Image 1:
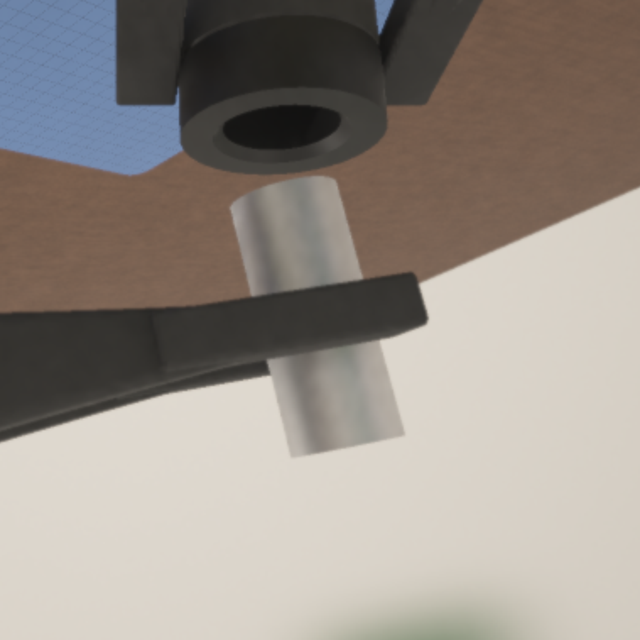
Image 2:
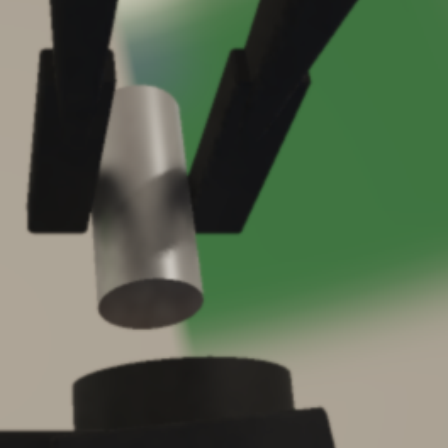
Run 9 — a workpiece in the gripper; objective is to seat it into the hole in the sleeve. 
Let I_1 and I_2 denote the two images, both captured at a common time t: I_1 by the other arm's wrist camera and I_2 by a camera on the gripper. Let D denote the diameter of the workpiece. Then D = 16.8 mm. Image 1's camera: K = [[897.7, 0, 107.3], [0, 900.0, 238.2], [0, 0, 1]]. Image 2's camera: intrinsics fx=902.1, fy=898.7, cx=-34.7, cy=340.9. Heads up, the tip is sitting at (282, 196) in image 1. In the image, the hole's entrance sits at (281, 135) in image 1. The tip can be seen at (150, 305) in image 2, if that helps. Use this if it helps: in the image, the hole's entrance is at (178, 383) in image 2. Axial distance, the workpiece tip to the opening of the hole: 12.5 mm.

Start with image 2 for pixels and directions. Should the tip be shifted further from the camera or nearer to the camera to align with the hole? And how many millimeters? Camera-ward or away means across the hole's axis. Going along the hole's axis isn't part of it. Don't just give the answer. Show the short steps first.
Image 2: tip at (150, 305), hole at (178, 383)
Image 1: tip at (282, 196), hole at (281, 135)
Let g be the gap along the axis, d the offset away from image 2's camera, and s the offset to the right in image 2
s ≈ -3.6 mm
In image 2 it looks 12.9 mm out along the axis: 0.98 g - 0.22 d = 12.9
In image 1 it looks -0.4 mm across the axis (right is positive): 0.8 d - 0.6 s = -0.4
Solving: g = 12.4 mm, d = -3.2 mm
=> 3.2 mm further

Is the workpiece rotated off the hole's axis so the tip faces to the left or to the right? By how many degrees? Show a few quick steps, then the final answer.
Tip at (150, 305)
30 mm back along its center line: (135, 158)
If it were straight, that would be at (138, 138)
The difference has a component of 4.8 px to the left
At about 5.89 px/mm, that's 4.8 / 5.89 = 0.8 mm
Its tail end leans asin(0.8 / 30) = 2° that way, so its tip points to the right
=> 2 deg right

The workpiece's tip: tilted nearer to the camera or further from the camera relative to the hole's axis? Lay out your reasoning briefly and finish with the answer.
Tip at (150, 305)
30 mm back along its center line: (135, 158)
If it were straight, that would be at (138, 138)
The difference has a component of 16.1 px further from the camera
At about 2.68 px/mm, that's 16.1 / 2.68 = 6.0 mm
Its tail end leans asin(6.0 / 30) = 12° that way, so its tip points nearer to the camera
=> nearer

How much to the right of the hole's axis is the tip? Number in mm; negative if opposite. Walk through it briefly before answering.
Tip at (150, 305), hole at (178, 383)
Gap along the axis ≈ 12.5 mm
Pushed straight in, it lands at (155, 380)
Its miss has a component of 22.9 px to the left
Scale that way ≈ 6.45 px/mm
Offset = 22.9 / 6.45 = 3.6 mm
=> -3.6
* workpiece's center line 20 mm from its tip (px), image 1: (314, 319)
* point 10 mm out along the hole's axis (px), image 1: (285, 192)
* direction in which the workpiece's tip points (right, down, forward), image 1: [-0.19, -0.95, 0.25]
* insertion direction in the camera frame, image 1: [0.00, -0.95, 0.31]
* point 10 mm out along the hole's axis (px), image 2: (174, 323)
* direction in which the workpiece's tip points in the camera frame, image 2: [-0.01, 0.89, -0.46]
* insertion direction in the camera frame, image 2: [0.01, 0.96, -0.27]
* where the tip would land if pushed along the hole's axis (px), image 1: (278, 124)
